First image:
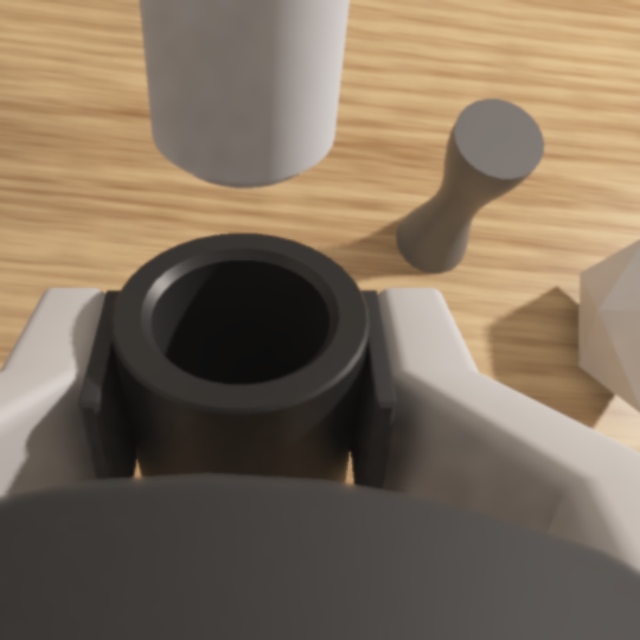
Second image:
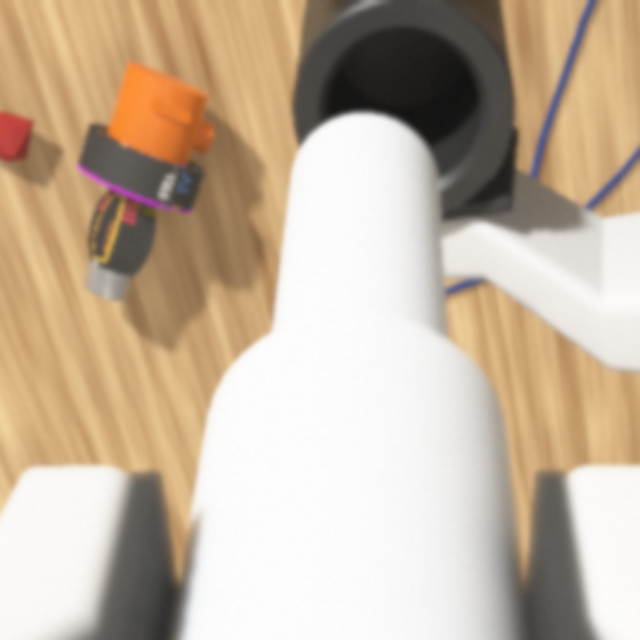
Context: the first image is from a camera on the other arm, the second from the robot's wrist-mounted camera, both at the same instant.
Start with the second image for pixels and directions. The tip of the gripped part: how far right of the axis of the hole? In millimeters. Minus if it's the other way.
-4.7

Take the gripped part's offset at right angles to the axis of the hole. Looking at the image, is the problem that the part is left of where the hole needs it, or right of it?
It's left of it.

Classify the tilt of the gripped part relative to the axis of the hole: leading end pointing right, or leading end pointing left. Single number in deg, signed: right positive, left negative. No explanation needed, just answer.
0

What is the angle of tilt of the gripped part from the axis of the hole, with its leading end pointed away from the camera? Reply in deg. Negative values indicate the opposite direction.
1

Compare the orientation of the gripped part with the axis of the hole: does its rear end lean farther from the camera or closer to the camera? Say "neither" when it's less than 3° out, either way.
neither

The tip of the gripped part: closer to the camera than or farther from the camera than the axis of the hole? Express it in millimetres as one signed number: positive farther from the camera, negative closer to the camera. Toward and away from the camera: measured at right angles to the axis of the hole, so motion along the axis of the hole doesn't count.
0.5
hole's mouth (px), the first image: (240, 311)
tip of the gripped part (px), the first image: (243, 147)
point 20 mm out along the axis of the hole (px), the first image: (236, 155)
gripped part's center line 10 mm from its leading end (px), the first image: (243, 48)
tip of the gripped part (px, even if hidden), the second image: (365, 182)
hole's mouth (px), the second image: (403, 116)
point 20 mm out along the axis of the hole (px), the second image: (404, 186)
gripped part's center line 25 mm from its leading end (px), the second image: (362, 282)
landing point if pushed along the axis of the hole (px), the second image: (367, 119)
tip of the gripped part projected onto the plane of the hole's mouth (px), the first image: (245, 283)

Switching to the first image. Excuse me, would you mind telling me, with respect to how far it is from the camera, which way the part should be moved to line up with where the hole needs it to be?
Nearer the camera

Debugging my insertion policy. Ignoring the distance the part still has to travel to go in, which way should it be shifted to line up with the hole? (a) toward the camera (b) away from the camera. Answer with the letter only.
a
